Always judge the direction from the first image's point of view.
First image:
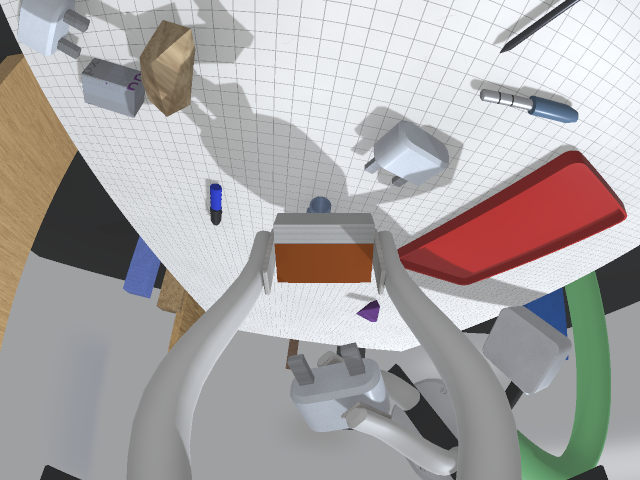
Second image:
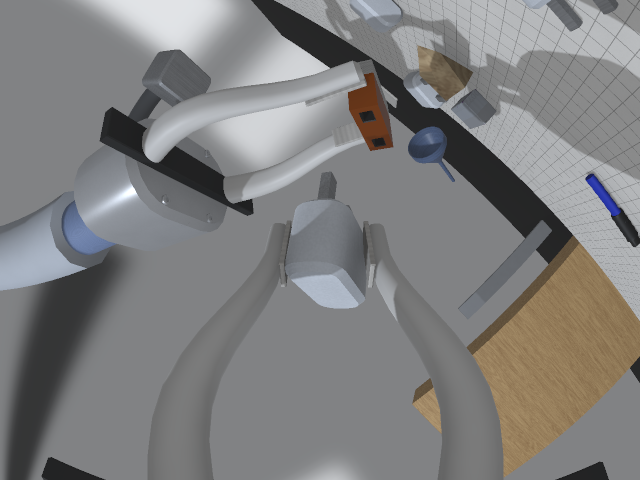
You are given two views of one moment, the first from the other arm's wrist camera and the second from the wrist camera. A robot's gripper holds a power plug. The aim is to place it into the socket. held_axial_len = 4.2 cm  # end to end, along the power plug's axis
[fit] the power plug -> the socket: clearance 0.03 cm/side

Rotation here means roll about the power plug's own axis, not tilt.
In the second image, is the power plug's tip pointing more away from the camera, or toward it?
Away

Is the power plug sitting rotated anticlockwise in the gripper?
No
